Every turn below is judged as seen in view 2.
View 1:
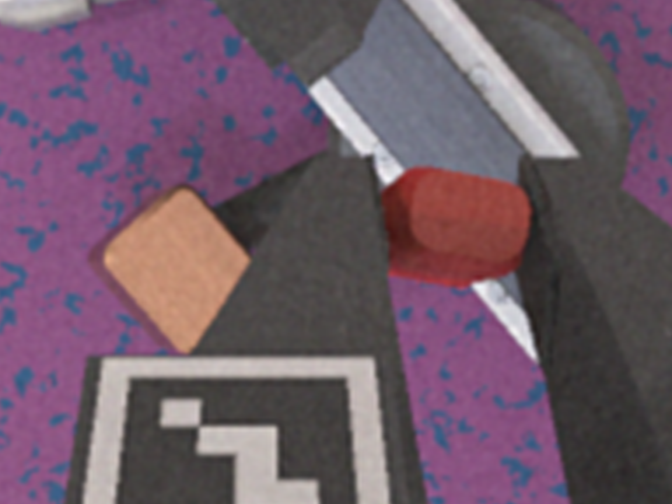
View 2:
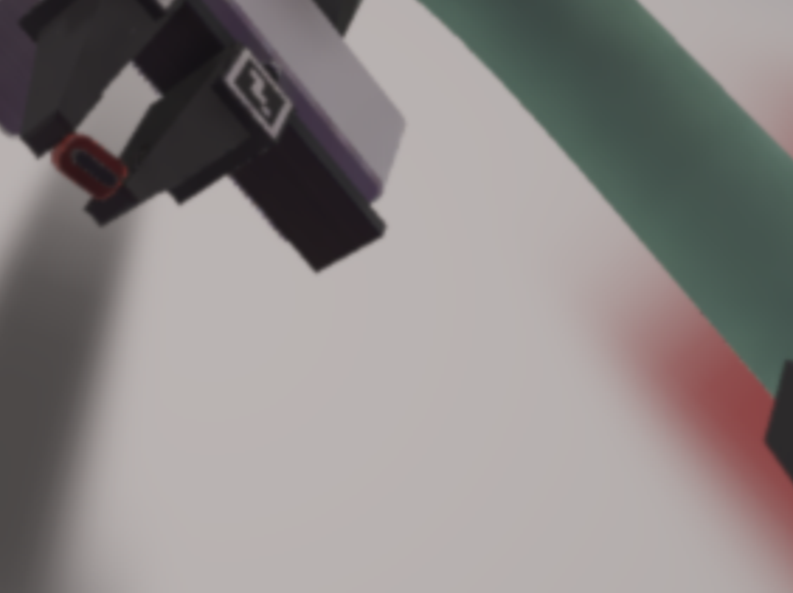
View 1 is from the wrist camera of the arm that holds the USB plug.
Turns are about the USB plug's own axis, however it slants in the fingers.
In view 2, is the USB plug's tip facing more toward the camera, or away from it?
Toward

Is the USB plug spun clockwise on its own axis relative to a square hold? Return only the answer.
No

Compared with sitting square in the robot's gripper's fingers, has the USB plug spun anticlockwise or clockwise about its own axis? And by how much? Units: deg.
Anticlockwise, 10 degrees
